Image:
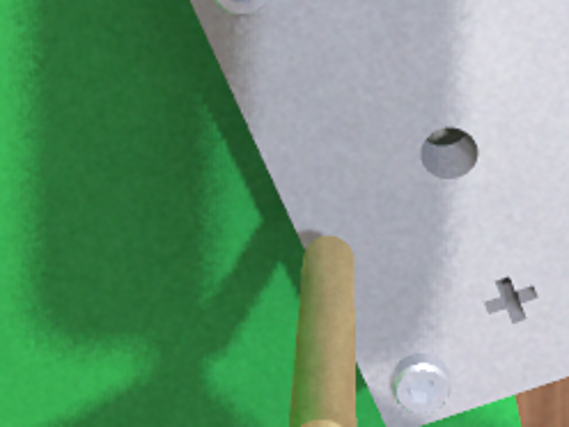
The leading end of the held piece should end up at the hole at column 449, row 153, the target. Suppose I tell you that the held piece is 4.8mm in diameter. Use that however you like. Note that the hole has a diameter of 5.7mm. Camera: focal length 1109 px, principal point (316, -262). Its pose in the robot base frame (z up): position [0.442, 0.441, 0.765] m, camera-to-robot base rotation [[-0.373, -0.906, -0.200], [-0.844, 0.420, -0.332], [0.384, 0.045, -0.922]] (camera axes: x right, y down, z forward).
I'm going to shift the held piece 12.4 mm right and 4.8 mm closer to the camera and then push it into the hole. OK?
Not yet. Swing the held piece's tail end 12 degrees farther from the camera, pivoting on its leading end. Then make that move, and slide it straight in.
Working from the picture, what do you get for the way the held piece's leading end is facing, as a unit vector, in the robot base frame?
[-0.20, -0.36, -0.91]
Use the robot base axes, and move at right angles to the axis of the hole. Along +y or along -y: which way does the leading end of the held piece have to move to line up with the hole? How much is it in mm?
-y, 12.1 mm
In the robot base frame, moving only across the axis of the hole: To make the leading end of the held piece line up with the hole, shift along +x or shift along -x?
+x
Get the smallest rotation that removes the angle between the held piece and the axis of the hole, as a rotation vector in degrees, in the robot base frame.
[-3, -11, 5]
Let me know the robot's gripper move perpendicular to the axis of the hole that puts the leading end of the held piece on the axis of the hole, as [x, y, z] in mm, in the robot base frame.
[1.1, -12.1, 5.6]
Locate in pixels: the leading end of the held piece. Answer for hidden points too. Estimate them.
(328, 258)
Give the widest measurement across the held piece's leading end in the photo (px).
41 px
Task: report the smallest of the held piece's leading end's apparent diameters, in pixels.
40 px
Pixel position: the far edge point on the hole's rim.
(451, 179)
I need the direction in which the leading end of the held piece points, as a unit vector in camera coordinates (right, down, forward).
[0.03, -0.01, 1.00]
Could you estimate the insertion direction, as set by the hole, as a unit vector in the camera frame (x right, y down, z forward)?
[0.00, -0.22, 0.98]
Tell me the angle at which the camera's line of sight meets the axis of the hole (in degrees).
34 degrees
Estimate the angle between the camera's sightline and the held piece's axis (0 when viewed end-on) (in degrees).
26 degrees
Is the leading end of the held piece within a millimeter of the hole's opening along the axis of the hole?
no
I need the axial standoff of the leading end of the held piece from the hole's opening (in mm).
7.6 mm
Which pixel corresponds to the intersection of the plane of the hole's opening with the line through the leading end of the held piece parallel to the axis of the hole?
(328, 207)
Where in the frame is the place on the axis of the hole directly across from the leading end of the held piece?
(458, 202)
